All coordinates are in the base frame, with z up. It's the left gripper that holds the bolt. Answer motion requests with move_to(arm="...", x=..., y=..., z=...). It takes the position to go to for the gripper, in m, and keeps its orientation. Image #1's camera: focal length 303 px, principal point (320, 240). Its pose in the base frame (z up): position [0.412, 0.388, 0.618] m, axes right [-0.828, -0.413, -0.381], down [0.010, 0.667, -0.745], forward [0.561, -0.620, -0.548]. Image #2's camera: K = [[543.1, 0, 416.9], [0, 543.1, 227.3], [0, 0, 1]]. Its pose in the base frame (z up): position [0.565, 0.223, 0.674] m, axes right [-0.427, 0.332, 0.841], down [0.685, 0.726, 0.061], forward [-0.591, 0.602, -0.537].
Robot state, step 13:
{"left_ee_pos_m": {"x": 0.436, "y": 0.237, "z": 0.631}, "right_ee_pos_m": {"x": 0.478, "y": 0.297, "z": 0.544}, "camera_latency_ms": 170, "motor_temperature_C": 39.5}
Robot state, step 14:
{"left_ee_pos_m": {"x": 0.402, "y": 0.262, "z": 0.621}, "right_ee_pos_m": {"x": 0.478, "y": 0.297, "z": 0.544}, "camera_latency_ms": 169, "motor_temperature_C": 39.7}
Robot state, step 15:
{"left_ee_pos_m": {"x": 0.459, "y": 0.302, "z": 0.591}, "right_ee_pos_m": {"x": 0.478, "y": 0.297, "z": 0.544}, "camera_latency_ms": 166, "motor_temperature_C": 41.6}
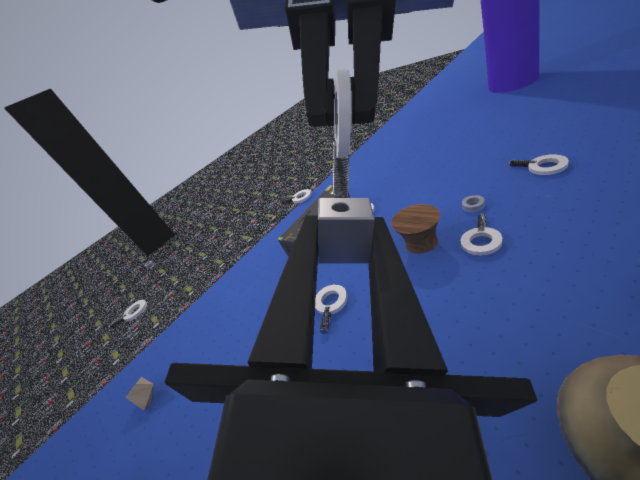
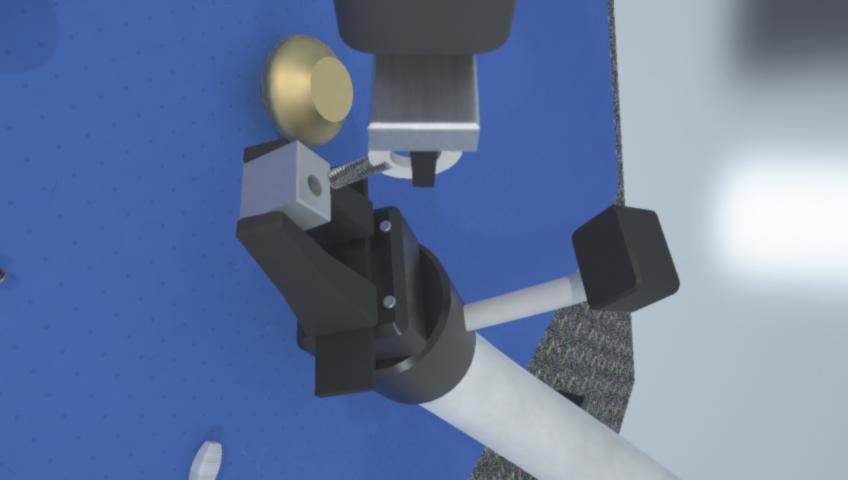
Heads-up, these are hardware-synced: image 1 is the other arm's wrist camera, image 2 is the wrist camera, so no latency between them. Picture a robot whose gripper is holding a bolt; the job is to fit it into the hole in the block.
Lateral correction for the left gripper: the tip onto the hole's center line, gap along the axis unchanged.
move_to(arm="left", x=0.459, y=0.302, z=0.591)

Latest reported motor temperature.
41.6 C
